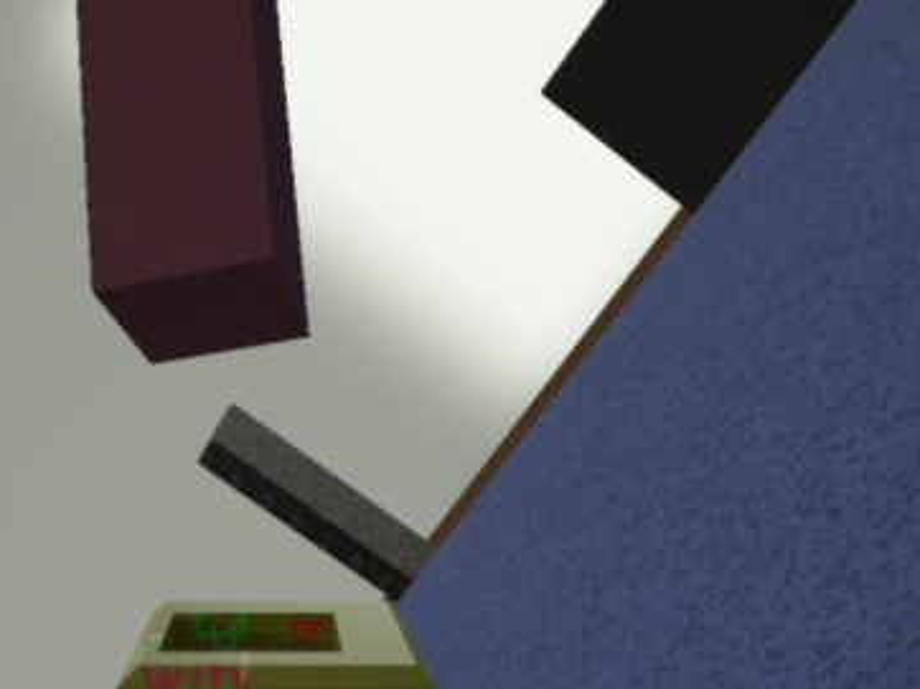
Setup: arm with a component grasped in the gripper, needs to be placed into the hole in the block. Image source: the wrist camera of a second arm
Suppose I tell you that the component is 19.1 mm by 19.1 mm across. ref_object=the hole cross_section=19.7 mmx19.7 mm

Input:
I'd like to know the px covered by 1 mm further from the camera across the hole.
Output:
2.0
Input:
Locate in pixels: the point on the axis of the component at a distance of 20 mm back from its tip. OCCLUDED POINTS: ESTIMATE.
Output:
(194, 151)
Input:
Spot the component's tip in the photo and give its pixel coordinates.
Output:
(206, 315)
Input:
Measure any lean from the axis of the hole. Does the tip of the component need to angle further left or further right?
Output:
Further left
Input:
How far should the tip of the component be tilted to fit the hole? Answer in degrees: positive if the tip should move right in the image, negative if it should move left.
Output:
-4°
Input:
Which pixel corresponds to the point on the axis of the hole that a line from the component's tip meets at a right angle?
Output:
(250, 315)
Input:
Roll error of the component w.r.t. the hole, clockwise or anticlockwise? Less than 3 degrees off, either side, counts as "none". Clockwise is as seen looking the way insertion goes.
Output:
clockwise
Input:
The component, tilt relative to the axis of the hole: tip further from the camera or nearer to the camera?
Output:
nearer
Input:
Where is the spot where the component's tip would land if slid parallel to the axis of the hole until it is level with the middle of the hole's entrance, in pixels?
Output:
(210, 631)
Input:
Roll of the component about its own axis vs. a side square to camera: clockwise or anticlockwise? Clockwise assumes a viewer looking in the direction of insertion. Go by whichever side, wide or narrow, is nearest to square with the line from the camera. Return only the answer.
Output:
clockwise
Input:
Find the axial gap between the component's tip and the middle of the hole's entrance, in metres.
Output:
0.0350 m
